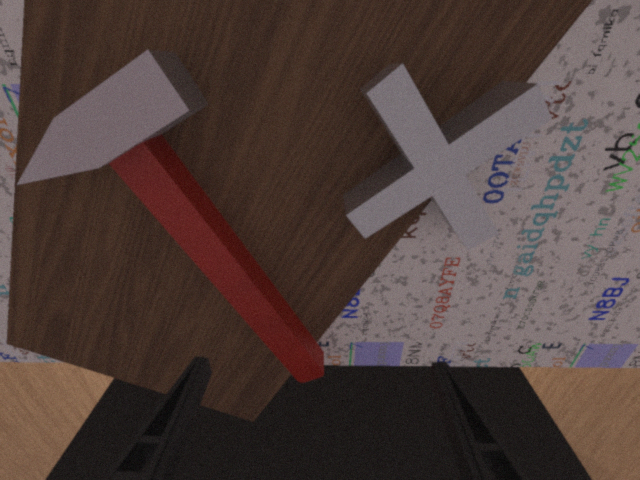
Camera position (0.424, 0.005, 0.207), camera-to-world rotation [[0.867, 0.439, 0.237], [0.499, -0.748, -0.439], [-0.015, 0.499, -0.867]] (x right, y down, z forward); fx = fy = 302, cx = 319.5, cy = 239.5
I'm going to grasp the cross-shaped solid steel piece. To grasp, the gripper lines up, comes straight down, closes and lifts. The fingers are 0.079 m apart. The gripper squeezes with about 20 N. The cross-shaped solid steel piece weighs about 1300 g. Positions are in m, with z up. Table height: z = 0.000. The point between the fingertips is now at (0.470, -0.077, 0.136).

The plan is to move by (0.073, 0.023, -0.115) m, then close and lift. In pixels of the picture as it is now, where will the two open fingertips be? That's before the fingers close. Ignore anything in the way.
(371, 243) and (482, 245)

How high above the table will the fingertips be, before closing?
0.021 m

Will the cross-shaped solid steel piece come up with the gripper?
No
